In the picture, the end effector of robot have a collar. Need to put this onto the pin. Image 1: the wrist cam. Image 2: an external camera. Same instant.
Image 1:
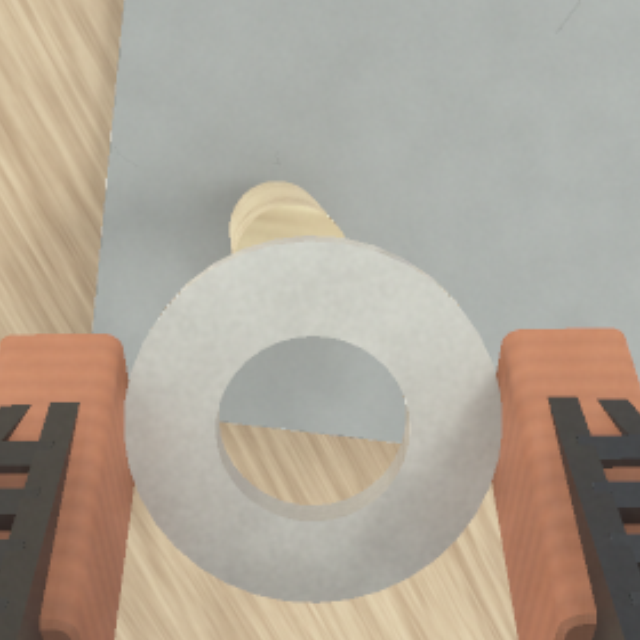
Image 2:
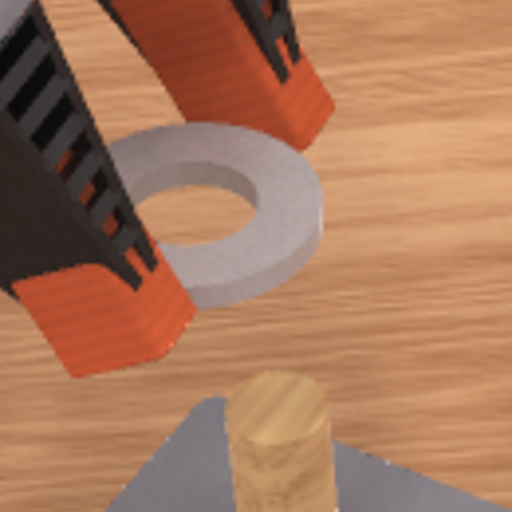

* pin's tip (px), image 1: (292, 264)
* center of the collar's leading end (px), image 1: (312, 418)
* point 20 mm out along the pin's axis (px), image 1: (306, 296)
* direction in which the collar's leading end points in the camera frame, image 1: [0.00, -0.29, 0.96]
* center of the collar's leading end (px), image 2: (192, 227)
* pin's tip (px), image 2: (276, 407)
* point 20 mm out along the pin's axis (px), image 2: (265, 298)
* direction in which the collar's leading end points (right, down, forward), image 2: [0.01, 0.78, 0.63]
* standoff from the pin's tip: 29.6 mm
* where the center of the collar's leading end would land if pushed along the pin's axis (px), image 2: (211, 389)
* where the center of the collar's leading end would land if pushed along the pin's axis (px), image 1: (290, 345)
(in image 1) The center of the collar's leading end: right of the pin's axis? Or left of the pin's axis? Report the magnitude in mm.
0.2 mm left
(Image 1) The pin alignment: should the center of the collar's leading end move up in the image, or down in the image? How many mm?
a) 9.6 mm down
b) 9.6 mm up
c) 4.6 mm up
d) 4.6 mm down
b
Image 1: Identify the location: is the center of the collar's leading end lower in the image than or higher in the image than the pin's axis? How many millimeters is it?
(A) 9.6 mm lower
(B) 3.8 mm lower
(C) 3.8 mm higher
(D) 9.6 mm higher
A
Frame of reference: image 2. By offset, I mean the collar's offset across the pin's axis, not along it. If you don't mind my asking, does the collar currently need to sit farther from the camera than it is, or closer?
closer
